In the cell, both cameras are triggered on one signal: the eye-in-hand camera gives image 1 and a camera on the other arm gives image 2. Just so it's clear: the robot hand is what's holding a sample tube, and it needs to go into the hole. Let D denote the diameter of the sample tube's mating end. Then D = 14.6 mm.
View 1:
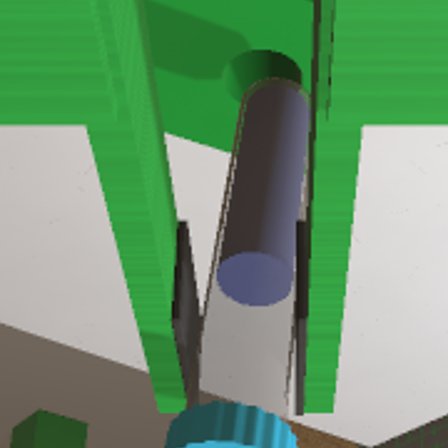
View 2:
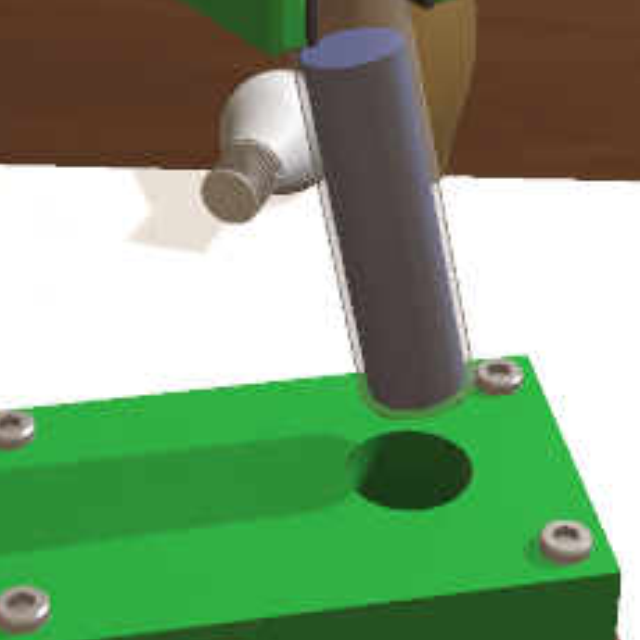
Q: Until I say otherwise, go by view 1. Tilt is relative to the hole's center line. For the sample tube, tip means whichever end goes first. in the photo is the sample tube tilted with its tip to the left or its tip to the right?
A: right
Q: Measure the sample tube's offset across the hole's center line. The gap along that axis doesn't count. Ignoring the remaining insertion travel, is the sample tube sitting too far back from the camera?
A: No.
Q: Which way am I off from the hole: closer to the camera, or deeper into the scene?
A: Closer to the camera.
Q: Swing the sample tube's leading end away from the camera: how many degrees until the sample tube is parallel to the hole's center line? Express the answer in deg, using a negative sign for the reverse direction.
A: -12
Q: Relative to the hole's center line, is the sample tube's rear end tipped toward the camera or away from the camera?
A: toward
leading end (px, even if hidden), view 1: [278, 107]
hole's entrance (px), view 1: [262, 79]
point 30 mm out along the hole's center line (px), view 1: [260, 200]
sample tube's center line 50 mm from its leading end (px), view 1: [252, 293]
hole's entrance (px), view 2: [409, 469]
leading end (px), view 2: [419, 392]
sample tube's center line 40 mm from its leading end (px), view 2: [362, 101]
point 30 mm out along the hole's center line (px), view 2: [413, 270]
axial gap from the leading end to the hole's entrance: 9.3 mm
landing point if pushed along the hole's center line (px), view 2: [418, 451]
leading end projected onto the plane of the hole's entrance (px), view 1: [278, 71]
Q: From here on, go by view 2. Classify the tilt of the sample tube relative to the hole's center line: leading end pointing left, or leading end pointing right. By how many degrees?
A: right, 11 degrees
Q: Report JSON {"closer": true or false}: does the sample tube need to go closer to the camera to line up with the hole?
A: {"closer": true}
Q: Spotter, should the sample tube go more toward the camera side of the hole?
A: Yes
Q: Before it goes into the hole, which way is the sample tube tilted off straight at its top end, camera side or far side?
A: Far side
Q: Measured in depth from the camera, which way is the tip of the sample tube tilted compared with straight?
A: Toward the camera
